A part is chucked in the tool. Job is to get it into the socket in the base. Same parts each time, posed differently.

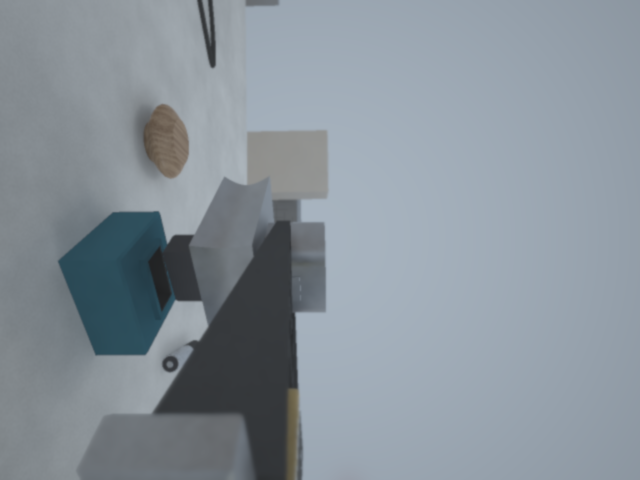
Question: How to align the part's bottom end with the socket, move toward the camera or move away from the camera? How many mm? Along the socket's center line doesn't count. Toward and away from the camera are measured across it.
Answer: Away, 9 mm
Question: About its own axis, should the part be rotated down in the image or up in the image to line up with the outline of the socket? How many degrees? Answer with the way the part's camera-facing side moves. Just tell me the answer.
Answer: Up, 4 deg
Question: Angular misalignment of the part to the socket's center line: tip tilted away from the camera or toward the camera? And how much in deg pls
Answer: 0 deg
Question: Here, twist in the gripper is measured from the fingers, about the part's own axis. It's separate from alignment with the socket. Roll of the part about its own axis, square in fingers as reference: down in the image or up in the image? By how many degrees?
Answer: 0 deg
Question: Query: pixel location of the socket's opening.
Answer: [160, 278]
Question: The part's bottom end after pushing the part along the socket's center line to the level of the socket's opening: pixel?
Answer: [152, 268]

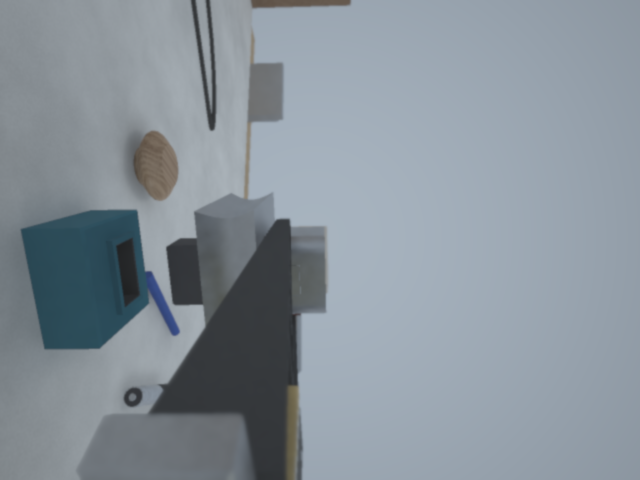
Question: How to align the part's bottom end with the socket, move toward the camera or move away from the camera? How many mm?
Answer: 0 mm
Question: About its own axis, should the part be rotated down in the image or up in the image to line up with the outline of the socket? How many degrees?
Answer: 0 deg
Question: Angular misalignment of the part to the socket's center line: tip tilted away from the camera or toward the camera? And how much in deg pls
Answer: 0 deg
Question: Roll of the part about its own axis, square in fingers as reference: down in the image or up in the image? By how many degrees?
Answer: Up, 19 deg
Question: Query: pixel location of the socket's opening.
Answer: [128, 271]
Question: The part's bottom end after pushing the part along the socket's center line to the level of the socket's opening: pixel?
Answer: [128, 271]

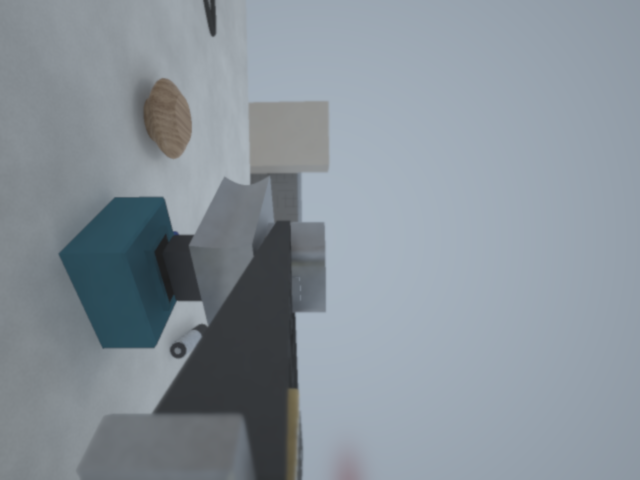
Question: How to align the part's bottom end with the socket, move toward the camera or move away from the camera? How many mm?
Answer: 0 mm
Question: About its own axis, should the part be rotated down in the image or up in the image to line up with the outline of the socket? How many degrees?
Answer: 0 deg
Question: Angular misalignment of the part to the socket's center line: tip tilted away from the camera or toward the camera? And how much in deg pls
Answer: 0 deg
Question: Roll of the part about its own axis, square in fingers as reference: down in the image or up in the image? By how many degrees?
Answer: 0 deg
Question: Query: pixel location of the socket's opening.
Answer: [167, 268]
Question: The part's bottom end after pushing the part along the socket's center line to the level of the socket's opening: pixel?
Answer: [167, 268]

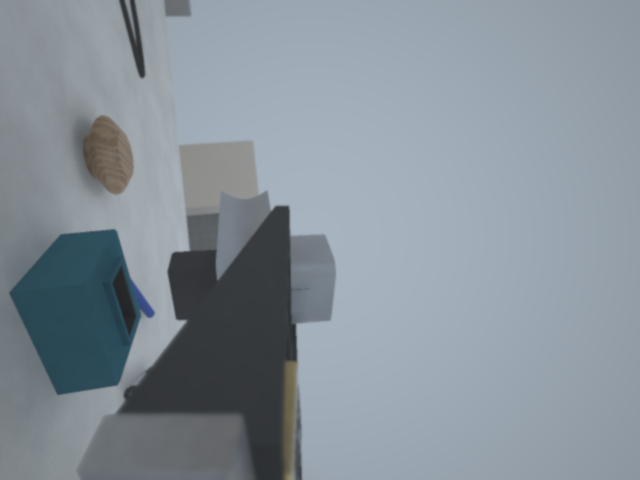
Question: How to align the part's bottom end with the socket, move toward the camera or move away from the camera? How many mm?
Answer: Away, 5 mm
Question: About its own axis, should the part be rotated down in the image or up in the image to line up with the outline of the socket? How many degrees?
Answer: Up, 5 deg
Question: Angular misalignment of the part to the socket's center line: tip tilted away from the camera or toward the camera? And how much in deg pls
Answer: Toward, 1 deg
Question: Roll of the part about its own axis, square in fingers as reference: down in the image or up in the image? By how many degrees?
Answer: 0 deg
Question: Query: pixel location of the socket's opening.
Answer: [125, 301]
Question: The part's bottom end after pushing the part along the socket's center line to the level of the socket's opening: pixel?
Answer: [120, 293]

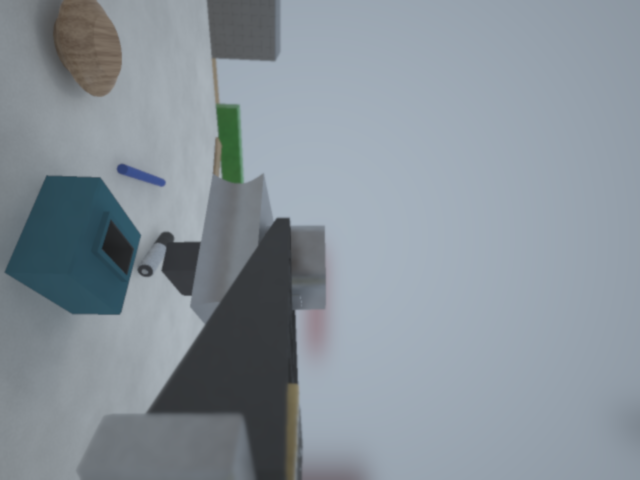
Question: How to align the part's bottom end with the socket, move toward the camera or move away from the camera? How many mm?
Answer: Away, 5 mm
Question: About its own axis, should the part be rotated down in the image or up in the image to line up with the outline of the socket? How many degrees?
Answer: Down, 2 deg
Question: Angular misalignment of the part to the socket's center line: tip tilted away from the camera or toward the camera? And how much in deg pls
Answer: Away, 4 deg
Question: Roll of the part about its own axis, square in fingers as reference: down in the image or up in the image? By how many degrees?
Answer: Down, 27 deg
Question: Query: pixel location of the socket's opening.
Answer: [119, 248]
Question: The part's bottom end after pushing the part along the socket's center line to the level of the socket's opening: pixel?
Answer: [112, 268]

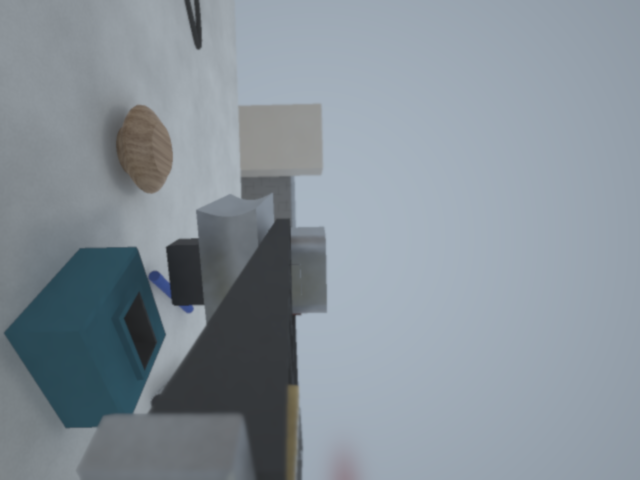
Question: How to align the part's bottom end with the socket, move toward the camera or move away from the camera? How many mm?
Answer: Toward, 17 mm
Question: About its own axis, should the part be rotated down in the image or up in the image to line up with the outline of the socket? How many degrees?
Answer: Down, 20 deg
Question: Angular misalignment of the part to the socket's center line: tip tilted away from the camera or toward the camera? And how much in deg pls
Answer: 0 deg
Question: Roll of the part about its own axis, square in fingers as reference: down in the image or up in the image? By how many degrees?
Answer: Up, 20 deg
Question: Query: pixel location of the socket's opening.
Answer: [142, 331]
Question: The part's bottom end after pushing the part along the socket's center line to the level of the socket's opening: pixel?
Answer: [163, 271]

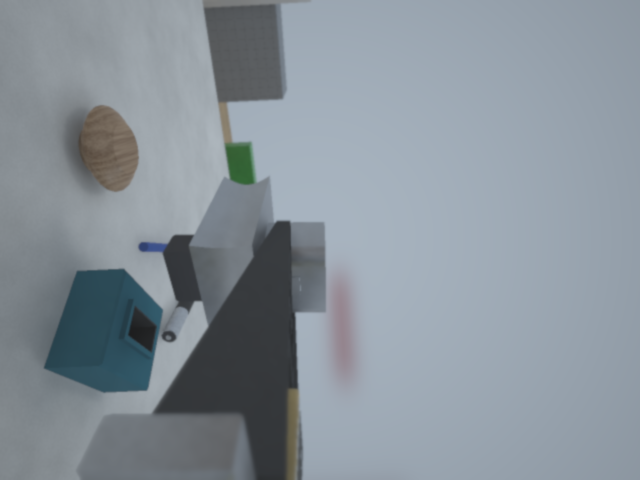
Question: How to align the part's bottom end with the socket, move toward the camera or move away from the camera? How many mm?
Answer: Away, 22 mm
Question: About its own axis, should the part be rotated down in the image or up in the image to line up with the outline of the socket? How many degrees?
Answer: Down, 24 deg
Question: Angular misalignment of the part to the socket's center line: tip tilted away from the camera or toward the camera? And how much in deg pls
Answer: 0 deg
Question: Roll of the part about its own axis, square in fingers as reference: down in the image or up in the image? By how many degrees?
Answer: 0 deg
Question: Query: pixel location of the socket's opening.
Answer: [143, 330]
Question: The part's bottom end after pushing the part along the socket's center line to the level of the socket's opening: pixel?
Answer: [120, 270]

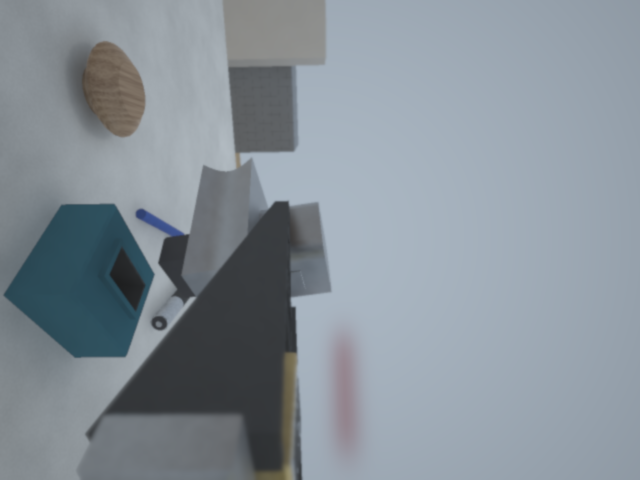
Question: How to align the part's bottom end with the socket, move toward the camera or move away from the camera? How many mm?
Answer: Toward, 3 mm
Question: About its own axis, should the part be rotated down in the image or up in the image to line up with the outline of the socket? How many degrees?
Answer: Up, 1 deg
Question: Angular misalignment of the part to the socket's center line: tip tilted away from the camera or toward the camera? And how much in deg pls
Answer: Away, 3 deg
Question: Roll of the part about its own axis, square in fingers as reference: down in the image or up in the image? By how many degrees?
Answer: Down, 16 deg
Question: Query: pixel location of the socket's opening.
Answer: [129, 280]
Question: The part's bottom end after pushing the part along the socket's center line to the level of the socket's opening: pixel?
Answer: [133, 269]
